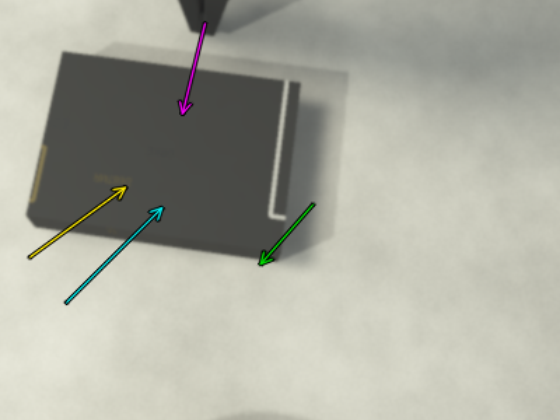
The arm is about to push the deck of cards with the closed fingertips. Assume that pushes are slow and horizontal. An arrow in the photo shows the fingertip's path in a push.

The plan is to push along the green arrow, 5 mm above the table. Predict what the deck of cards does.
It slides, and turns clockwise by about 15° (seen from above).
